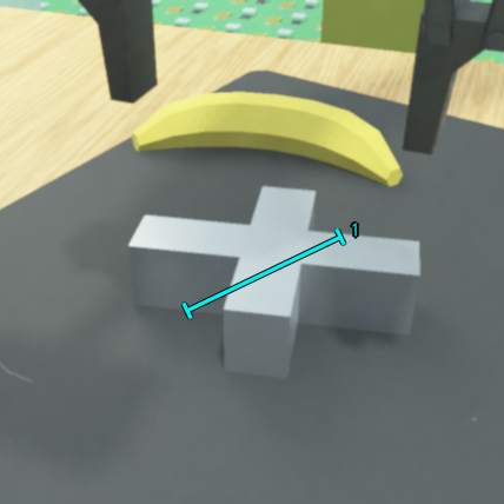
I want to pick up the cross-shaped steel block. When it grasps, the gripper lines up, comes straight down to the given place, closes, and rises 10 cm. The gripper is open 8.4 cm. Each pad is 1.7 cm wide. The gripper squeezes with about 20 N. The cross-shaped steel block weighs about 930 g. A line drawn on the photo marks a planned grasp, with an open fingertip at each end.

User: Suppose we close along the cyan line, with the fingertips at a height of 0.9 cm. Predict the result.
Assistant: It's held firmly, and lifts cleanly.
